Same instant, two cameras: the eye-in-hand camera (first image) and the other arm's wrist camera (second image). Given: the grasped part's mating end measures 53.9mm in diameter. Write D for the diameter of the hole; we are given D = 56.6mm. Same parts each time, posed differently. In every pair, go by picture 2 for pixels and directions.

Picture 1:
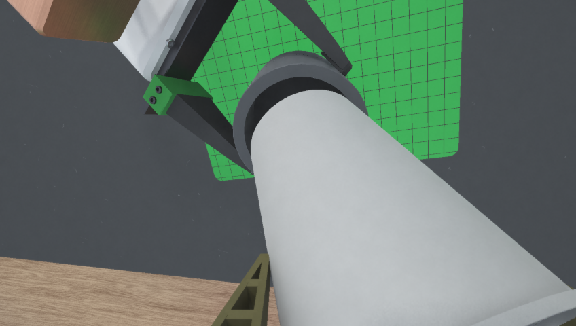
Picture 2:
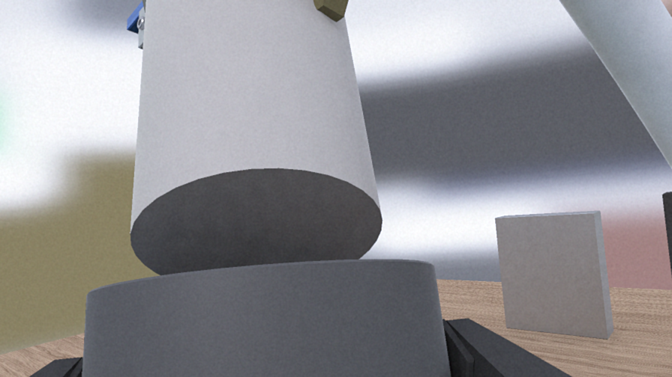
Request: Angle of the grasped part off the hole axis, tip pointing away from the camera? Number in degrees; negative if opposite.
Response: -19.2

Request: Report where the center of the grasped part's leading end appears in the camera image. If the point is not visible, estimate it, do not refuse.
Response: (263, 242)

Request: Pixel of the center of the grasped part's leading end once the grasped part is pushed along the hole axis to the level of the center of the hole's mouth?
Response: (265, 283)

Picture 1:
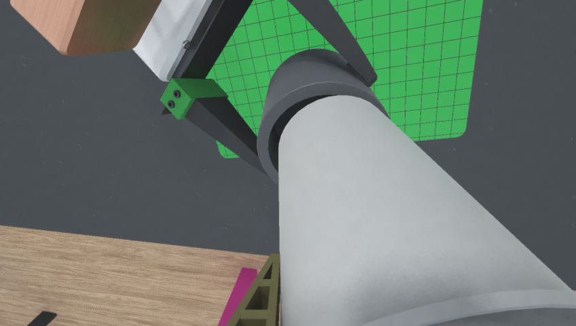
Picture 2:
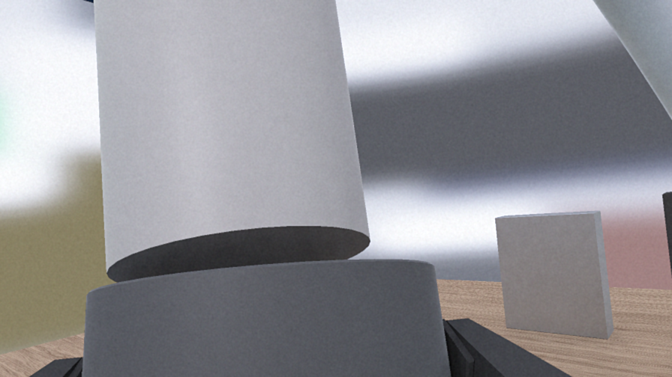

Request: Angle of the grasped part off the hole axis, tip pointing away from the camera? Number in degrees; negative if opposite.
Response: -4.6

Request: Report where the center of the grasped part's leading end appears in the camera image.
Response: (247, 263)

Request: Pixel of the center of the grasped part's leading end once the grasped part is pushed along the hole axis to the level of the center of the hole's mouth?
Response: (248, 284)

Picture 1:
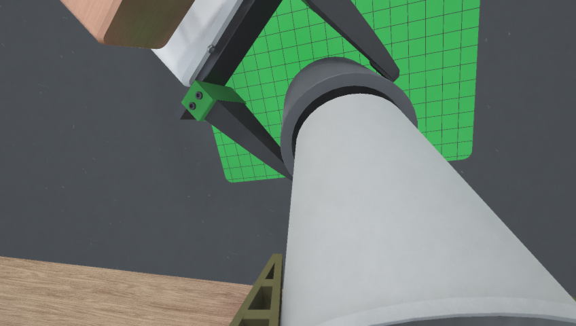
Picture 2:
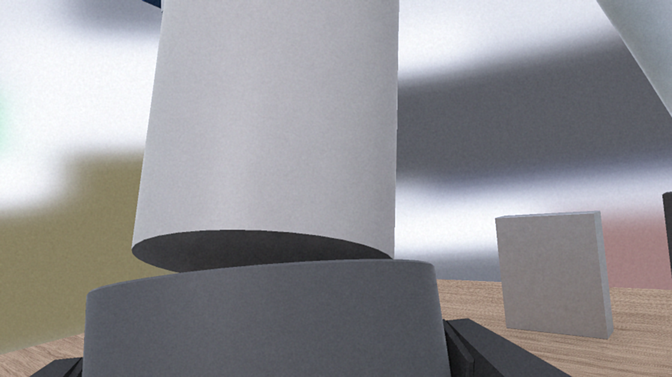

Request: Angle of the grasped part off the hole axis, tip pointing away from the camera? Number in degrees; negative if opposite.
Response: -4.6

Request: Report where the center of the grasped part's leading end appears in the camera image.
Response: (267, 263)

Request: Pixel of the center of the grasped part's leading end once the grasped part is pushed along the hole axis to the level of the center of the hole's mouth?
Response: (268, 282)

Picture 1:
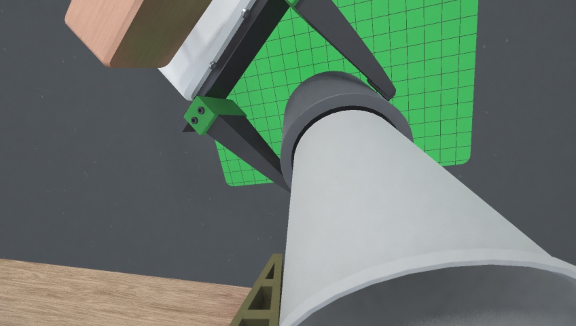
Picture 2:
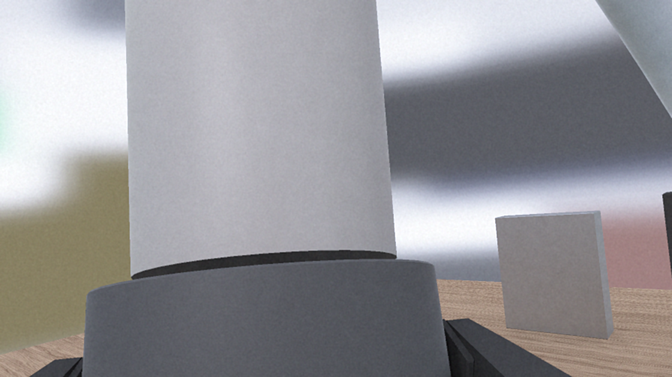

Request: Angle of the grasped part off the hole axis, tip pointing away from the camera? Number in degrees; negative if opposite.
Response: 0.0

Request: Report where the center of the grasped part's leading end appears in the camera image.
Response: (270, 270)

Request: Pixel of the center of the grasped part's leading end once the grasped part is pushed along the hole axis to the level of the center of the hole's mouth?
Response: (270, 282)
